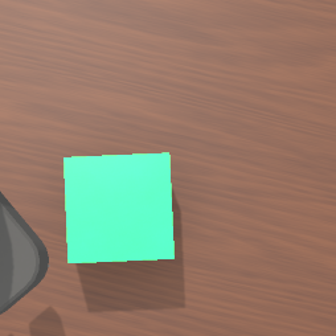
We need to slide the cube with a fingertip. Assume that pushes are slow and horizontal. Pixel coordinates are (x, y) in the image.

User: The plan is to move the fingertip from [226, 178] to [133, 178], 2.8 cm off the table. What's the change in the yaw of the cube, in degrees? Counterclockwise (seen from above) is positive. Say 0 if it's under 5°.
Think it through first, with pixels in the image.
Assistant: In the image, it goes mostly left.
The center of mass is at [119, 210].
The push's line passes above the center of mass.
Pushing left, above the center of mass, turns it counterclockwise.
Answer: 29
